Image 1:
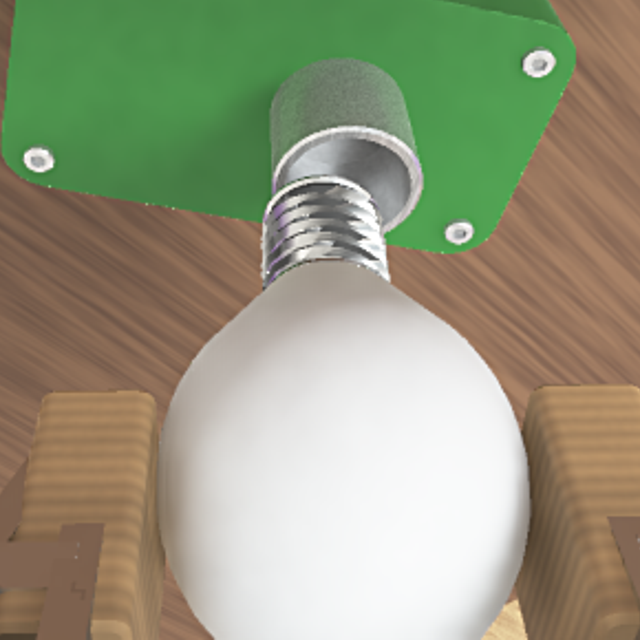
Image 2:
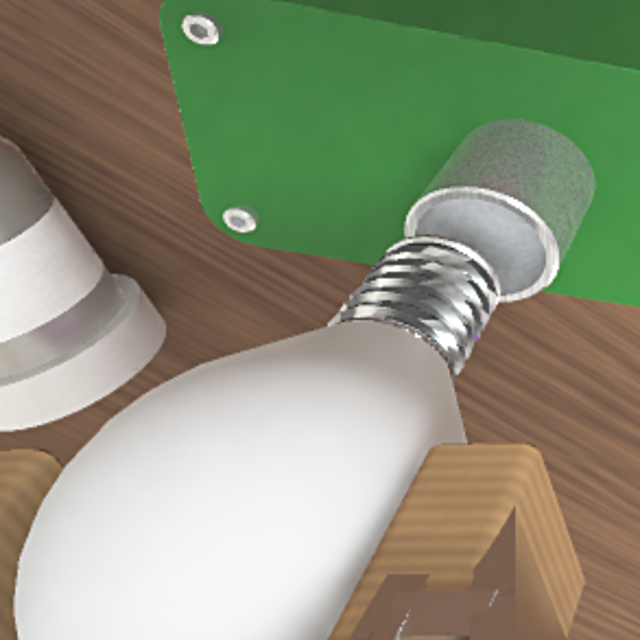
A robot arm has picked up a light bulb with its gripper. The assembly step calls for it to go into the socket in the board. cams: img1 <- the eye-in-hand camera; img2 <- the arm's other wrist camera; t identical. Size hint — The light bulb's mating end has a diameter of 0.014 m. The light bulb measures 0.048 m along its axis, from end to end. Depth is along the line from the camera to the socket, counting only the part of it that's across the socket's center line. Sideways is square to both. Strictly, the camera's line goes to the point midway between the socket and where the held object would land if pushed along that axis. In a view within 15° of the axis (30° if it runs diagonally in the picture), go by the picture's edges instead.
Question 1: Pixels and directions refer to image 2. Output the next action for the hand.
Shift the light bulb 2 mm to the right and 3 mm toward the viewer. Then push it straight in.
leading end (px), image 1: x=321, y=217
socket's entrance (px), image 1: x=347, y=189
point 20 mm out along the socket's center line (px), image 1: x=365, y=320
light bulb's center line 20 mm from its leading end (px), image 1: x=331, y=357
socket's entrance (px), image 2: x=481, y=249
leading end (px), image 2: x=444, y=277
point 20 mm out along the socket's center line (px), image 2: x=400, y=379
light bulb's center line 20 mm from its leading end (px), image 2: x=350, y=416
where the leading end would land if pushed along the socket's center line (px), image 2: x=456, y=257
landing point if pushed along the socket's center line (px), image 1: x=319, y=197
